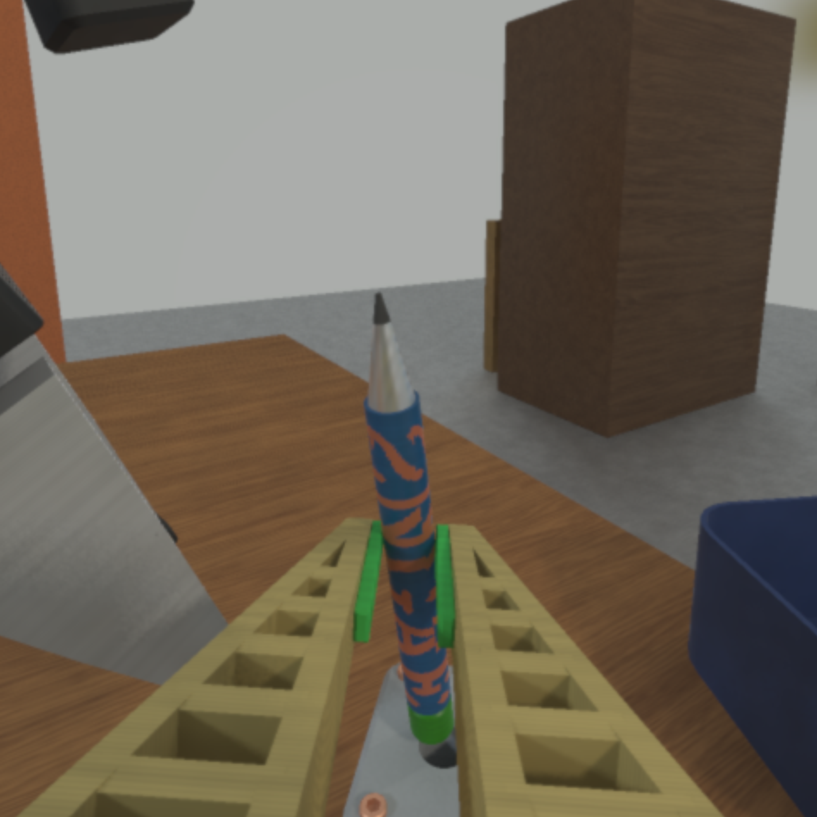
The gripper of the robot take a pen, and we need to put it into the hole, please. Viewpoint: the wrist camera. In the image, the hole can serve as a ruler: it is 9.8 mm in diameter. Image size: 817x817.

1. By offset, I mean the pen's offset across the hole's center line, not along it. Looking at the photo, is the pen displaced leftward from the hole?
Yes
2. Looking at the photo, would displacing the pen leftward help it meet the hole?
No
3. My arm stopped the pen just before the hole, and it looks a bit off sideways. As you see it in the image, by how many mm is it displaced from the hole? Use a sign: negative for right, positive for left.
+2.1 mm
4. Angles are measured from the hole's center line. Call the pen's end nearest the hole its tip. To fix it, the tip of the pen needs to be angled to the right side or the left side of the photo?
It needs to be angled to the left side.
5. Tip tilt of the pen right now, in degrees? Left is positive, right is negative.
-5°
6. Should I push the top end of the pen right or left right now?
Right
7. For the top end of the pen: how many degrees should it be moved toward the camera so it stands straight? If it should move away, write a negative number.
-10°
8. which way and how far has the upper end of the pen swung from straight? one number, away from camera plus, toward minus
-10°
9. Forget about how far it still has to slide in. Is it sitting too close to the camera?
No
